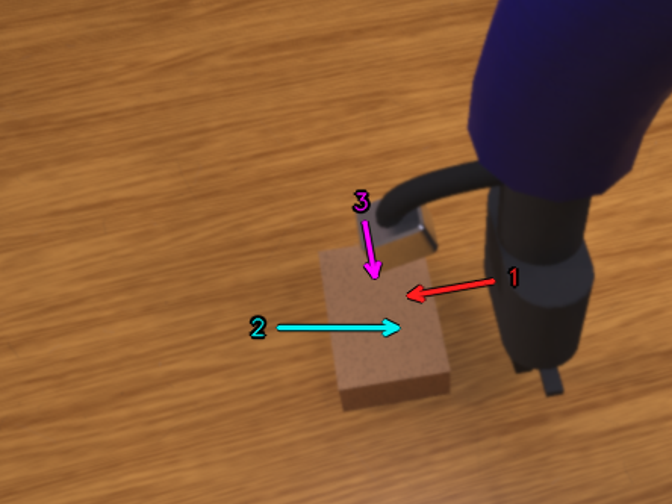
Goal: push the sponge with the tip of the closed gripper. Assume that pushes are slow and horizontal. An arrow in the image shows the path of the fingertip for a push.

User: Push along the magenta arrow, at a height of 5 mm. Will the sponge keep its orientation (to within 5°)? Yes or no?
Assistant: Yes
